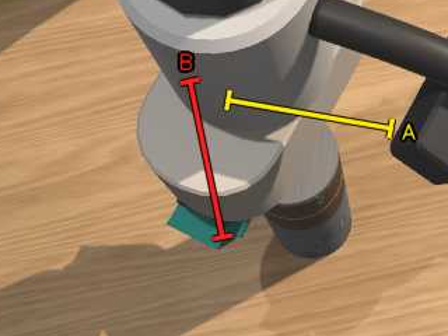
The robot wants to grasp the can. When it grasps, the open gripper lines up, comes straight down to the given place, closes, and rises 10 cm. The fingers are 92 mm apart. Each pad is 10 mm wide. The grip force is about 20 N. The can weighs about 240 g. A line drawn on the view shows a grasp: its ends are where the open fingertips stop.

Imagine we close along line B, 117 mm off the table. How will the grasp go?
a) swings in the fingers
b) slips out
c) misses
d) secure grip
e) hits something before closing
c
